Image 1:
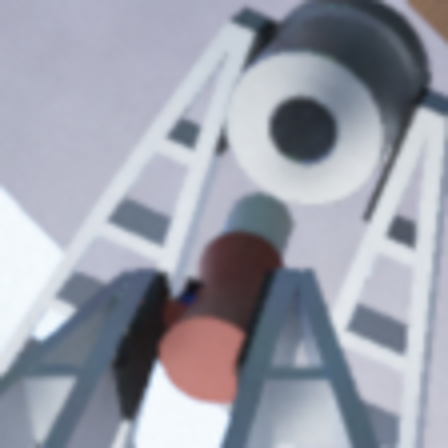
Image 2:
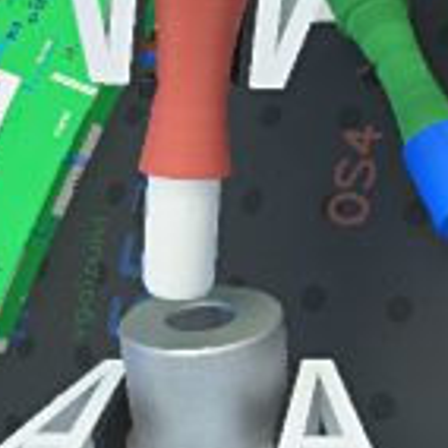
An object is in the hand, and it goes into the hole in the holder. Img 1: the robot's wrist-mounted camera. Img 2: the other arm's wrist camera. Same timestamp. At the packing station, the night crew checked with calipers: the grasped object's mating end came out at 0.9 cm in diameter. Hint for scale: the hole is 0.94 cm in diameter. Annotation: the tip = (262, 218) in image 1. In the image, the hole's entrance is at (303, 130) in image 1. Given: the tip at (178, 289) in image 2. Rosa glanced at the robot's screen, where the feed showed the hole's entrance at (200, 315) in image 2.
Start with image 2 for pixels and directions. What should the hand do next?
Tilt the object's rear end 8° left, pivoting on its tip. Move the object 2.6 mm right and 10.2 mm away from the camera. Then push it straight in.
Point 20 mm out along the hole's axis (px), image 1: (257, 191)
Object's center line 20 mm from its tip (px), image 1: (235, 288)
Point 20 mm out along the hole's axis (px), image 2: (188, 176)
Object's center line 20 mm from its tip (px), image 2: (187, 132)
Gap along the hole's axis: 8.2 mm
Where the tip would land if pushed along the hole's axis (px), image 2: (184, 348)
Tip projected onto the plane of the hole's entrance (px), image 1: (280, 193)
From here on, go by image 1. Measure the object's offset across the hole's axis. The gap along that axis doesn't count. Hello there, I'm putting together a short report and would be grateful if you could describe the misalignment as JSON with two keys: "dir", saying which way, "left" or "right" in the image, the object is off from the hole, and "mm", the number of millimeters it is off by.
{"dir": "left", "mm": 4.3}
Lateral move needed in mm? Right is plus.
4.3 mm
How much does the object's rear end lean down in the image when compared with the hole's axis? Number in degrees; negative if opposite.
0
